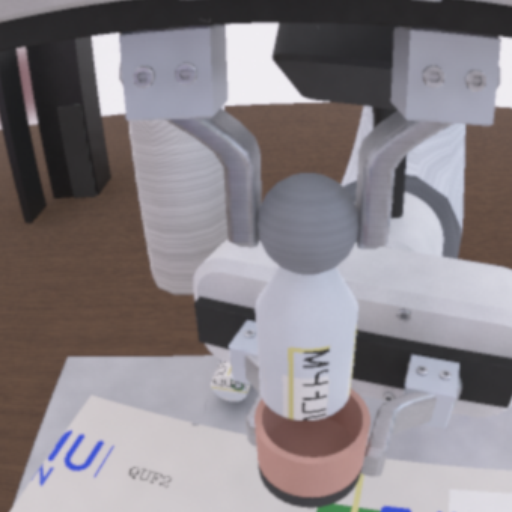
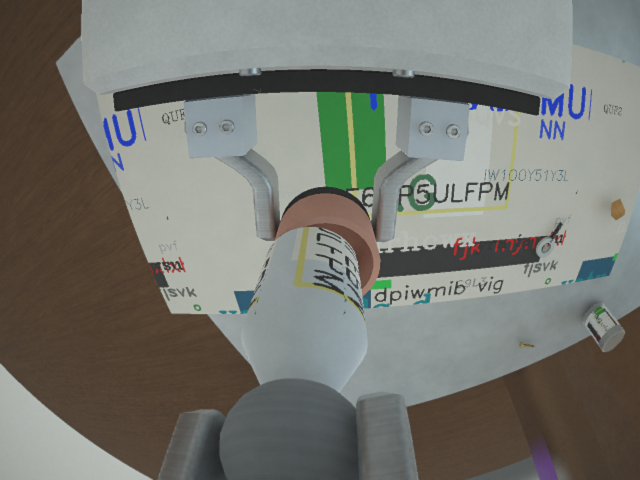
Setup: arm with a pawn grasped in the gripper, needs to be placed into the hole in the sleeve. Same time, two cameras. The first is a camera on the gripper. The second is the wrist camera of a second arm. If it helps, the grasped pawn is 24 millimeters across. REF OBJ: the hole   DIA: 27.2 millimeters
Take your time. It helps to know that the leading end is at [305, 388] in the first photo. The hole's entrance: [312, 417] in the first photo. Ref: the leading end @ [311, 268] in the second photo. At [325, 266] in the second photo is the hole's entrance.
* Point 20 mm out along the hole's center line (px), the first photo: [315, 363]
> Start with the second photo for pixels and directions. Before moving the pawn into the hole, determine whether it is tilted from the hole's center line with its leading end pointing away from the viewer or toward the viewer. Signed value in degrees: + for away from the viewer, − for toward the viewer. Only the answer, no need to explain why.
1
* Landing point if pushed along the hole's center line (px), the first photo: [304, 404]
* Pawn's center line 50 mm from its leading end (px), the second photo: [293, 459]
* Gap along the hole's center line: 6.3 mm
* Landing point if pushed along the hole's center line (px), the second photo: [312, 255]
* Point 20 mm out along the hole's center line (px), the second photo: [324, 315]
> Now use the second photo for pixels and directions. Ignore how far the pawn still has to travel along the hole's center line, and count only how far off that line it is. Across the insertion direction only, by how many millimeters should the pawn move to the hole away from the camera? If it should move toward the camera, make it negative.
+3.7 mm
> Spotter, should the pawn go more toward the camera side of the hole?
No
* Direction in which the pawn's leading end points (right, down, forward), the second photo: [0.03, -0.47, 0.88]
